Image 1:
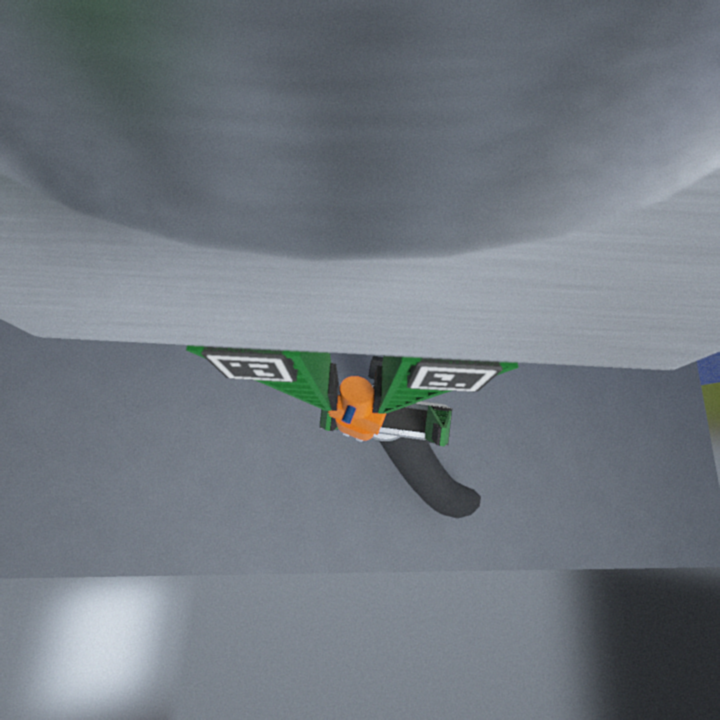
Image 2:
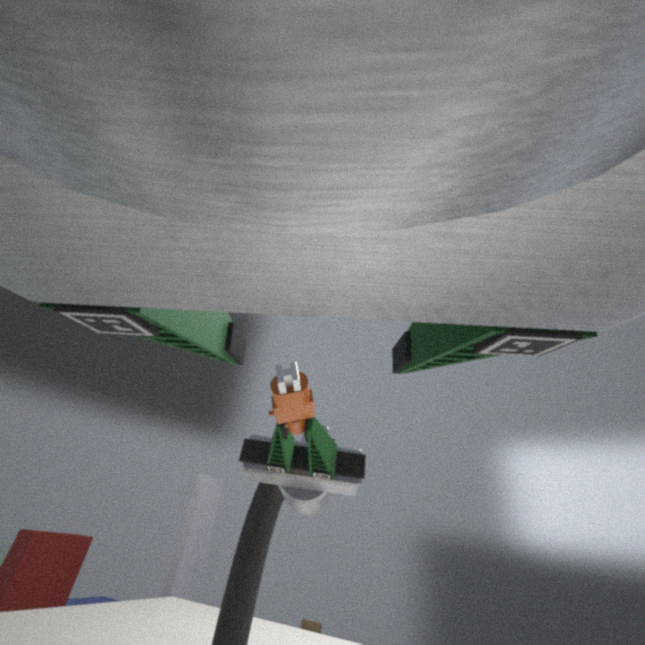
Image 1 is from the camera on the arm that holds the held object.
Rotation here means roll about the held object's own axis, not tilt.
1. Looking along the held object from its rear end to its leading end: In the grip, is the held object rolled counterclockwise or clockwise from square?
Clockwise
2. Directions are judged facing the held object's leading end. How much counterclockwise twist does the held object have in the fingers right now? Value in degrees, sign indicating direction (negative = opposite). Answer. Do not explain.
18.8
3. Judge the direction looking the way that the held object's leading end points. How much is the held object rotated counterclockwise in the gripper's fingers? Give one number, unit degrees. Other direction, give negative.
-18.8
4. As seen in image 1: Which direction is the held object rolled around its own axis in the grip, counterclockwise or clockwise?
Clockwise
